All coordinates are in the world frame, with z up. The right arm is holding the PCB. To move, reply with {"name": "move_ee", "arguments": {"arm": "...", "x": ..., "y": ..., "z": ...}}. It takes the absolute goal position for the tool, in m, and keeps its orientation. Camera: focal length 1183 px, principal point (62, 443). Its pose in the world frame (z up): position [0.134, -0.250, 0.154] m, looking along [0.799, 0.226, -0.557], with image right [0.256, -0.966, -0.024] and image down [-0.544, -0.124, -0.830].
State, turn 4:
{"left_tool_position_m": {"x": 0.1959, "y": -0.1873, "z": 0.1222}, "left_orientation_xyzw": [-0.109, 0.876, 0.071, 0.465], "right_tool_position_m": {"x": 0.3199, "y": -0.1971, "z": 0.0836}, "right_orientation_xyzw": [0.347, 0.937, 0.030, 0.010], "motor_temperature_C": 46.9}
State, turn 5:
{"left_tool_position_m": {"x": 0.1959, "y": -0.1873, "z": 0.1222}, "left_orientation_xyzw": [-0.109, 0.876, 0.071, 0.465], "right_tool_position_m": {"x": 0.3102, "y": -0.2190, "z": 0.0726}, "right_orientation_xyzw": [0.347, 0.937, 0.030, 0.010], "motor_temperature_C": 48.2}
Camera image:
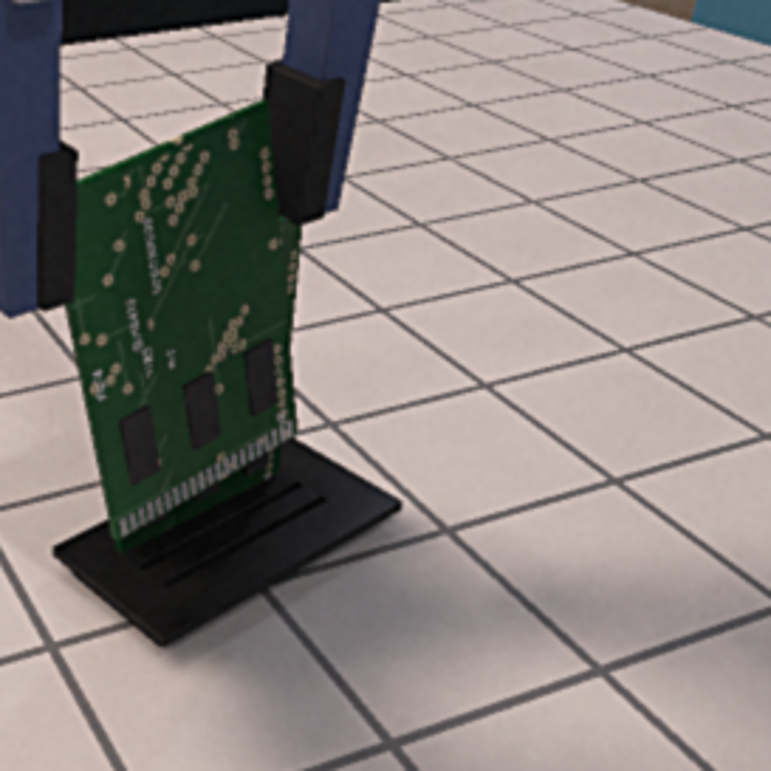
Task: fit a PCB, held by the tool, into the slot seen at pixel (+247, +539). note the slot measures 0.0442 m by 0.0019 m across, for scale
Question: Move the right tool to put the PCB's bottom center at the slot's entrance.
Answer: {"name": "move_ee", "arguments": {"arm": "right", "x": 0.3192, "y": -0.2261, "z": 0.0537}}
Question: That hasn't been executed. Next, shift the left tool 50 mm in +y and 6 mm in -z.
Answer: {"name": "move_ee", "arguments": {"arm": "left", "x": 0.1959, "y": -0.1373, "z": 0.1162}}
